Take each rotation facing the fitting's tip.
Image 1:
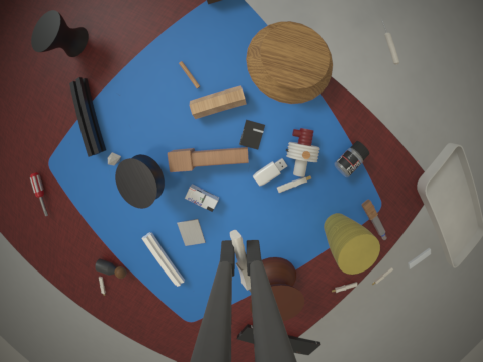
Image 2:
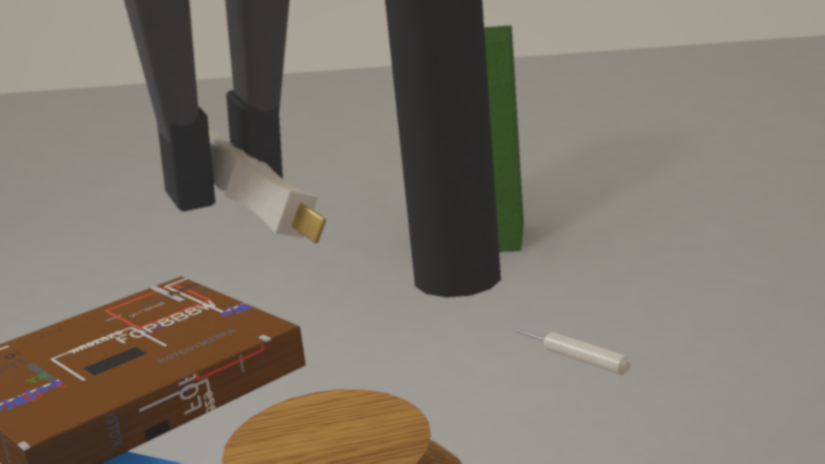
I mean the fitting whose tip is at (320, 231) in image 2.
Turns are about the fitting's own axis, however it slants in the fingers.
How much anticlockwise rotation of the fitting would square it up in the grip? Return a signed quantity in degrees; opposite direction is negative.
+26
